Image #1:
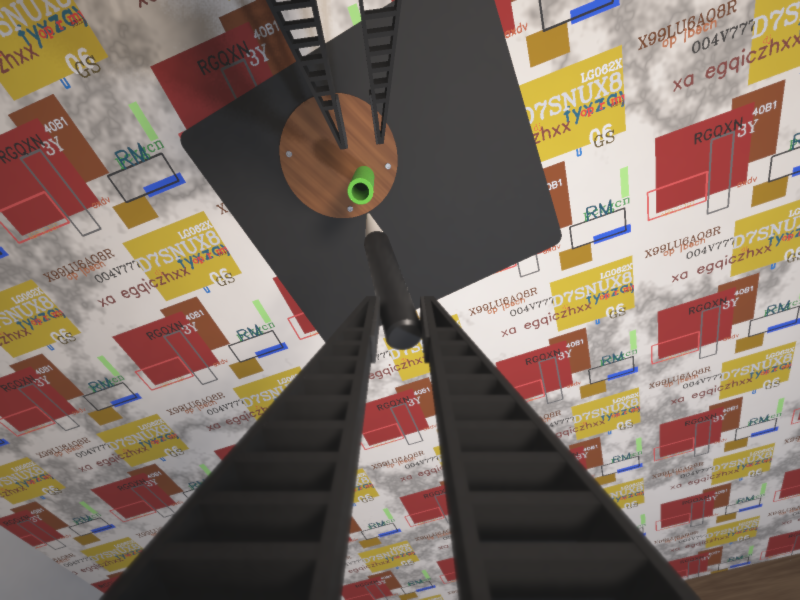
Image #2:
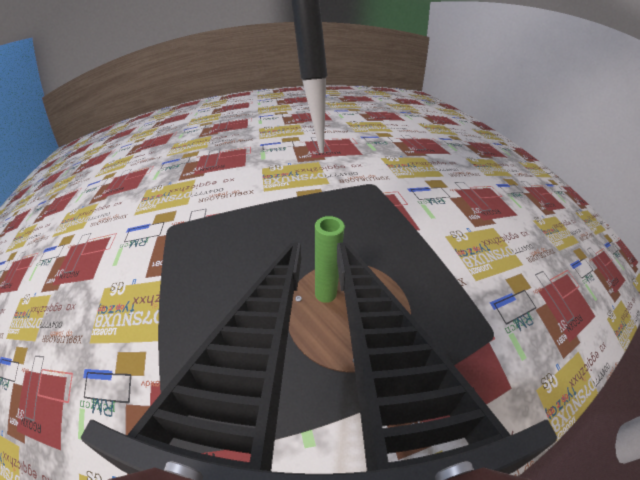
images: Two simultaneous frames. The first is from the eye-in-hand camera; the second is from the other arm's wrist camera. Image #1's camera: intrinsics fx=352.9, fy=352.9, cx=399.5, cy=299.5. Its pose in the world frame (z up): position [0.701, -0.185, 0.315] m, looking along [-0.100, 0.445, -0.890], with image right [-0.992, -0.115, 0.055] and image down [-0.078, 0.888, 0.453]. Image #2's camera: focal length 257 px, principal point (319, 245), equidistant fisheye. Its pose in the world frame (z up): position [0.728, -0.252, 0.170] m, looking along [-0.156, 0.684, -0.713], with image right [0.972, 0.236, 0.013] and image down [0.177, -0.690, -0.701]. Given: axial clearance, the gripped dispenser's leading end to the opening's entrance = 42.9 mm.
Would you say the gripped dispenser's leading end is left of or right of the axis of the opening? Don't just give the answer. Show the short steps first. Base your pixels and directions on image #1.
Tip at (368, 215), opening at (360, 191)
Gap along the axis ≈ 42.9 mm
Pushed straight in, it lands at (369, 200)
Its miss has a component of 9.2 px right
Scale that way ≈ 1.5 px/mm
Offset = 9.2 / 1.5 = 6.1 mm
Answer: right

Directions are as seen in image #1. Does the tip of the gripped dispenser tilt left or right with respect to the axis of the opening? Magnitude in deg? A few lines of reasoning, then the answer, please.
Tip at (368, 215)
50 mm back along its center line: (380, 254)
If it were straight, that would be at (365, 242)
The difference has a component of 14.1 px right
At about 2.27 px/mm, that's 14.1 / 2.27 = 6.2 mm
Its tail end leans asin(6.2 / 50) = 7° that way, so its tip points left
Answer: 7° left

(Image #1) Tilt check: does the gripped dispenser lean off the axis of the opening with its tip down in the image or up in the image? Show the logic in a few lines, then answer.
Tip at (368, 215)
50 mm back along its center line: (380, 254)
If it were straight, that would be at (365, 242)
The difference has a component of 12.3 px down in the image
At about 2.17 px/mm, that's 12.3 / 2.17 = 5.7 mm
Its tail end leans asin(5.7 / 50) = 7° that way, so its tip points up in the image
Answer: up

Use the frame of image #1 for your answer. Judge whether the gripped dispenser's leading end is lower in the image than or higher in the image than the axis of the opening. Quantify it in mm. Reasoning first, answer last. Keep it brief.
Tip at (368, 215), opening at (360, 191)
Gap along the axis ≈ 42.9 mm
Pushed straight in, it lands at (369, 200)
Its miss has a component of 8.5 px down in the image
Scale that way ≈ 1.54 px/mm
Offset = 8.5 / 1.54 = 5.5 mm
Answer: 5.5 mm lower
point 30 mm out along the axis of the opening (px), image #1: (358, 200)
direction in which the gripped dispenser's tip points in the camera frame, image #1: [-0.18, -0.54, 0.82]
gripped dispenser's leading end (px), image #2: (321, 152)
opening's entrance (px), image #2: (329, 225)
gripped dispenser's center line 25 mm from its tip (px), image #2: (316, 103)
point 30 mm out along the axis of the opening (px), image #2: (332, 180)
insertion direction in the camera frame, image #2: [-0.01, 0.70, 0.71]
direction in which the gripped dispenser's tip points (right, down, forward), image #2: [0.10, 0.78, 0.61]
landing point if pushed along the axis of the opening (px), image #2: (320, 218)

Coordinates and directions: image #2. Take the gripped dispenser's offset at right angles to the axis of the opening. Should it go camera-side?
Yes.

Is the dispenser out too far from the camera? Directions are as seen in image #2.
Yes
